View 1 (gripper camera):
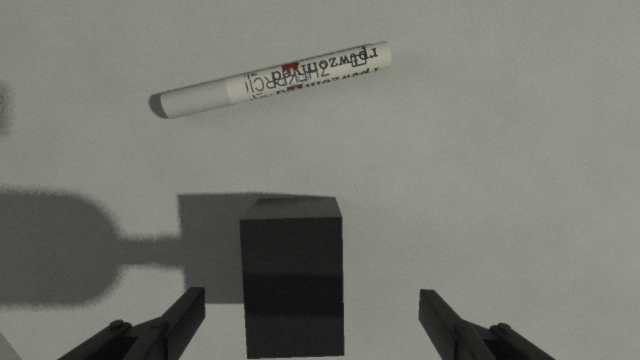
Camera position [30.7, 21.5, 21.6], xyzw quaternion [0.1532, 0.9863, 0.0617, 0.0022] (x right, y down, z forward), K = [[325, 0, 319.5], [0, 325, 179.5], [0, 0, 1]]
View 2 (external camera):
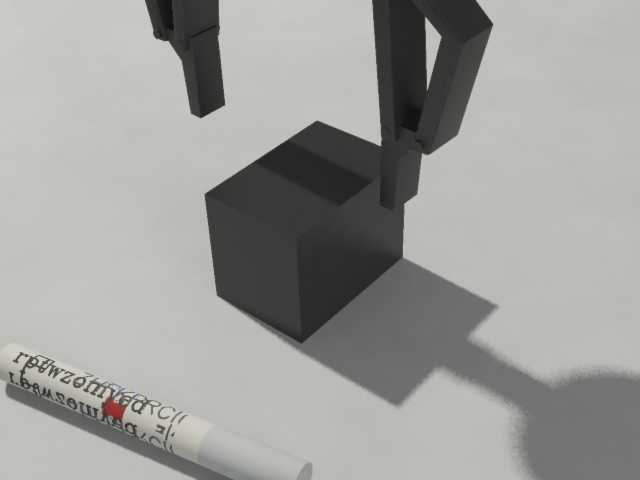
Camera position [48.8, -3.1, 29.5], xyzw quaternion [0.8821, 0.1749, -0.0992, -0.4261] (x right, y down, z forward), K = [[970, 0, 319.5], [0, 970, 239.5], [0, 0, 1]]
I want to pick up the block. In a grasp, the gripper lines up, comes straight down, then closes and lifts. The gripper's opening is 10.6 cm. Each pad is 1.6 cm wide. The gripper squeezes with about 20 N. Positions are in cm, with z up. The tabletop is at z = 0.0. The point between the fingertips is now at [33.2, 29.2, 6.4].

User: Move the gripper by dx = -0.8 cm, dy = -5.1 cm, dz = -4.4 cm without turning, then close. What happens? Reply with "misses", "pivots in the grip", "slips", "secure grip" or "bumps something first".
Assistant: slips

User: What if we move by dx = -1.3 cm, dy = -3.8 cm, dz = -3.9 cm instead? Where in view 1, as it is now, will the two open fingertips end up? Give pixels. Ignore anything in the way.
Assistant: [225, 207] and [401, 209]

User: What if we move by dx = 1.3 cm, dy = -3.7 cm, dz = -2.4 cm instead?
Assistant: [174, 228] and [365, 231]

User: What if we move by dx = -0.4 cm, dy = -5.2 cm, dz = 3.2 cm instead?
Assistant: [138, 216] and [419, 220]

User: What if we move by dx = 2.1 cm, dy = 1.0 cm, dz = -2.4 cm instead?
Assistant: [189, 307] and [374, 309]

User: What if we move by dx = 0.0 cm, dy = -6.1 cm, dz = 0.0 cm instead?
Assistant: [160, 186] and [385, 189]

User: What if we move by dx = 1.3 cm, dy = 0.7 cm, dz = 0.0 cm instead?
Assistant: [186, 322] and [398, 324]

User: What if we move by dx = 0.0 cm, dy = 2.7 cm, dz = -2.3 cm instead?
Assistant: [234, 324] and [418, 325]

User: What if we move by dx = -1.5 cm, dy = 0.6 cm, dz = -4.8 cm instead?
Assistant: [256, 266] and [420, 268]
